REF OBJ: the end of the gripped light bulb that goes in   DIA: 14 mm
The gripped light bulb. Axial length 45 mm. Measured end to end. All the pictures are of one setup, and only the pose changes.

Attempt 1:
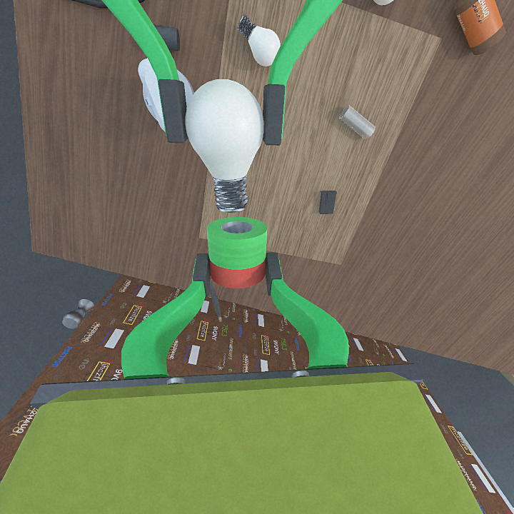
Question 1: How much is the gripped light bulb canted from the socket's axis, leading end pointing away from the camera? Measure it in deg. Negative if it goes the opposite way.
7

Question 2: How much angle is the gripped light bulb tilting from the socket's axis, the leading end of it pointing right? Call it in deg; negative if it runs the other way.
3
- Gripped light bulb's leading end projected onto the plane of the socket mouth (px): [232, 230]
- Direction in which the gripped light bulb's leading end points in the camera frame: [0.01, 0.79, 0.61]

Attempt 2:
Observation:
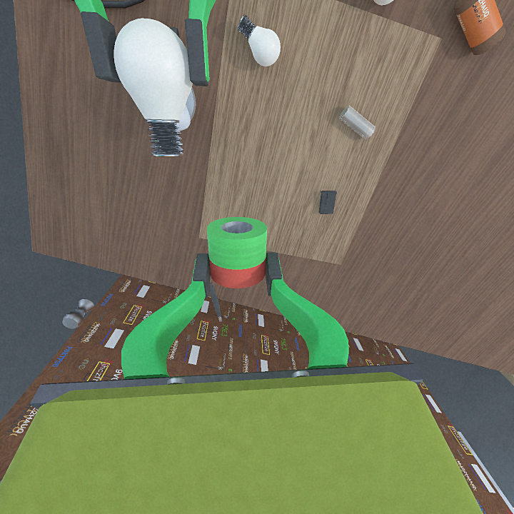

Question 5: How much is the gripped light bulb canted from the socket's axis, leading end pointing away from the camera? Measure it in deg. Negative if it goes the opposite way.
0

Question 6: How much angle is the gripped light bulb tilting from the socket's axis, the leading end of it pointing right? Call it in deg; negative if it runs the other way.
0
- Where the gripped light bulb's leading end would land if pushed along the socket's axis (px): [177, 218]
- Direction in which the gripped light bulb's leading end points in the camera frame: [-0.03, 0.87, 0.50]

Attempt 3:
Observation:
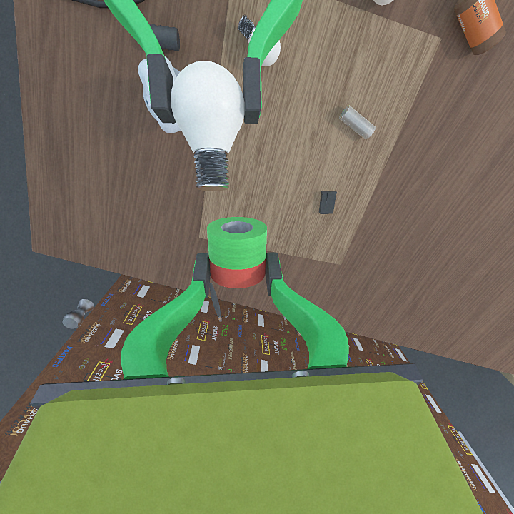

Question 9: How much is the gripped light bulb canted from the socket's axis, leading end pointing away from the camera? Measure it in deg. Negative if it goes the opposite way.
-21

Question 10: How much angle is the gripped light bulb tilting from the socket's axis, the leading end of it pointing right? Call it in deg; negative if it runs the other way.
0
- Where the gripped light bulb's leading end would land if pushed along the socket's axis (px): [215, 232]
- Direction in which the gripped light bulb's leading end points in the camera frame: [0.02, 0.99, 0.16]

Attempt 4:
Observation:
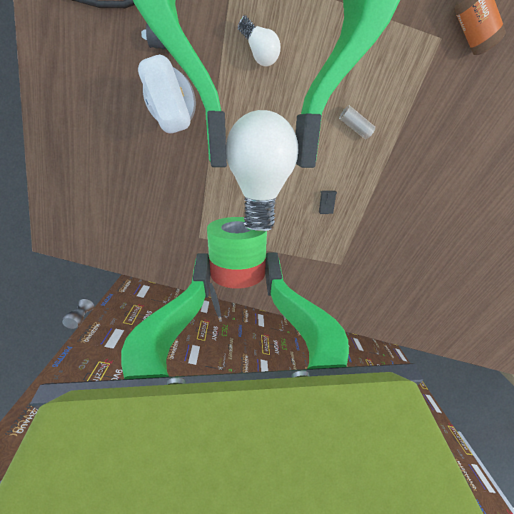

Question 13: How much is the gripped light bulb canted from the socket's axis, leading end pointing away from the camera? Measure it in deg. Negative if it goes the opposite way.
1

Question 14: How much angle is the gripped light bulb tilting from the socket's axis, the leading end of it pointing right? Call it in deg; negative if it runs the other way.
-1
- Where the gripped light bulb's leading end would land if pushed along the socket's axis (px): [258, 231]
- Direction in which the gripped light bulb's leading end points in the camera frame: [-0.04, 0.86, 0.51]
